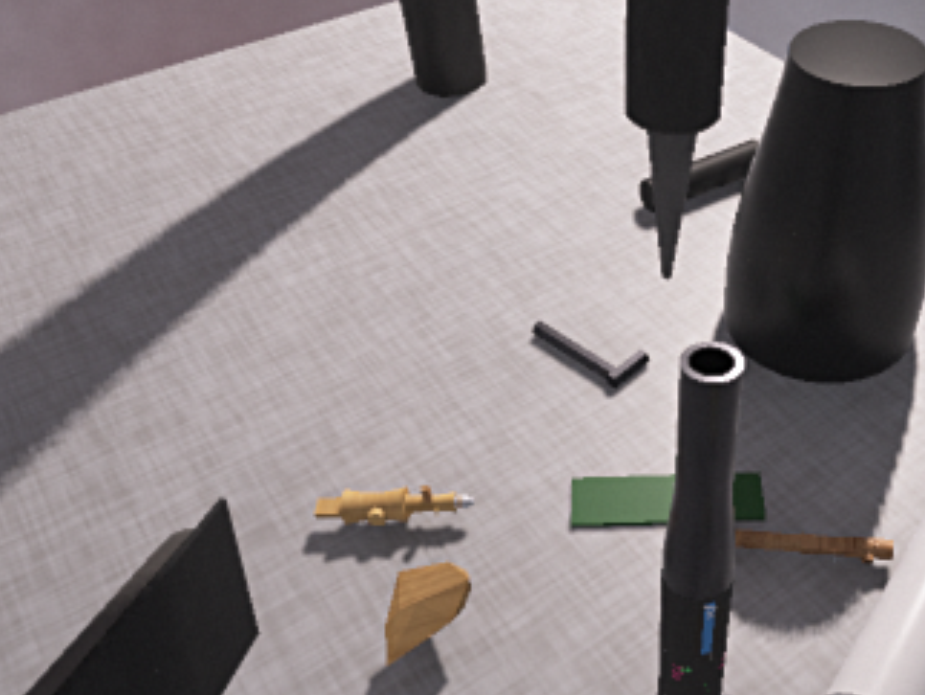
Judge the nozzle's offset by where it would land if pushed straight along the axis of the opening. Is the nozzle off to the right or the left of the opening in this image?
The left
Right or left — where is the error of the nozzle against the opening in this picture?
Left
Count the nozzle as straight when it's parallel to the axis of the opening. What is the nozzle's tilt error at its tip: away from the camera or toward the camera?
The tip is off by 3° toward the camera.
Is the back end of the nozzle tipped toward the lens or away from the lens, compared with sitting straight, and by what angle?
Away from the lens, 3°
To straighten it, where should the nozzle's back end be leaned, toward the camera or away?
It should be leaned toward the camera.
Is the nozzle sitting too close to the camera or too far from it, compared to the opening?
Too far
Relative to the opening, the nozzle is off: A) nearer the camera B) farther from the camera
B
